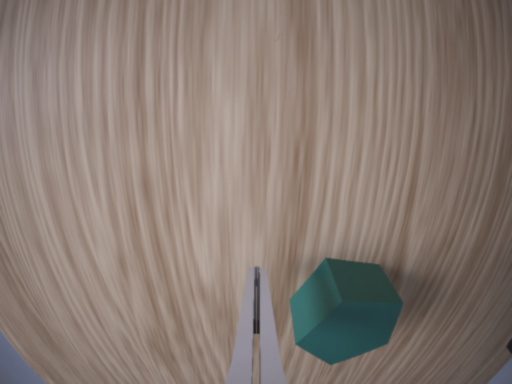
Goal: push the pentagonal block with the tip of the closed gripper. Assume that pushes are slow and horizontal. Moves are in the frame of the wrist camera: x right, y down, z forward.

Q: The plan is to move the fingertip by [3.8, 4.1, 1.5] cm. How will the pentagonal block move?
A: It slides, and turns counterclockwise by about 40° (seen from above).

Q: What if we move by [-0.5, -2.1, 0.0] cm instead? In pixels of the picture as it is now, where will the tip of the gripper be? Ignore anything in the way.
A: [246, 229]

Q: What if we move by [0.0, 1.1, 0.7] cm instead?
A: [256, 289]
